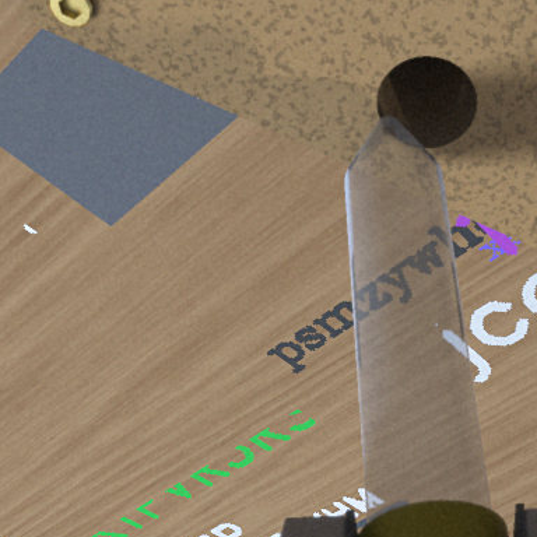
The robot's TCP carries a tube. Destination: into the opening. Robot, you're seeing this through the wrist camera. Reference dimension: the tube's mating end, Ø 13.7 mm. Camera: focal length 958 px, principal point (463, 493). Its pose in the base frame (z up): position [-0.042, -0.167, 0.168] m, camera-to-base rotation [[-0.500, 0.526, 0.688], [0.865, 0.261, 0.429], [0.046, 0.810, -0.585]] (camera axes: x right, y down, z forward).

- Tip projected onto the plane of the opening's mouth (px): (388, 124)
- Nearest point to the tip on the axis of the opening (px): (427, 105)
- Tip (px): (388, 126)
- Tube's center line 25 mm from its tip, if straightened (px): (387, 238)
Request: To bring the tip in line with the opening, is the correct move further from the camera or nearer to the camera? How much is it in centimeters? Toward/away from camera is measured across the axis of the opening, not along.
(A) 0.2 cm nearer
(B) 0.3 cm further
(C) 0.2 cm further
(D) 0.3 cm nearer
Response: D
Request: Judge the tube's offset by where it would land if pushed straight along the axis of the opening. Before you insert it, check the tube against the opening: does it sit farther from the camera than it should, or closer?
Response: Farther
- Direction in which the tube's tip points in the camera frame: [-0.11, -0.85, 0.52]
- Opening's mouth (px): (427, 104)
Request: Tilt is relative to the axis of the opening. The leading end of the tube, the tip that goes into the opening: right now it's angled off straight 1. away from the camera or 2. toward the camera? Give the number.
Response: 2
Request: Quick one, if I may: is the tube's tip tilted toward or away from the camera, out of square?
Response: Toward
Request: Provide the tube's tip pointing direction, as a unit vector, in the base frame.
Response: [-0.03, -0.09, -1.00]
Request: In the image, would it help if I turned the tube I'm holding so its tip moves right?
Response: Yes
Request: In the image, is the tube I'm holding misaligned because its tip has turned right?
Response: No
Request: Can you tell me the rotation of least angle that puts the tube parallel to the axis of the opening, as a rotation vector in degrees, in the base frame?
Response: [5, -2, 0]
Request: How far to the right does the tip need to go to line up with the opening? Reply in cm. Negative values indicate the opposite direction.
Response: 0.6
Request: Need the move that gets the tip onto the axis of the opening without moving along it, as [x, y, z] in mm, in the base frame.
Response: [-5.6, 3.5, 0.0]
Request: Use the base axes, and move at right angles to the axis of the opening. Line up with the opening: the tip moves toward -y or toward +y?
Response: +y
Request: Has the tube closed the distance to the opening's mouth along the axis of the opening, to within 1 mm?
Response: Yes
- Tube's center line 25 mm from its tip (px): (401, 248)
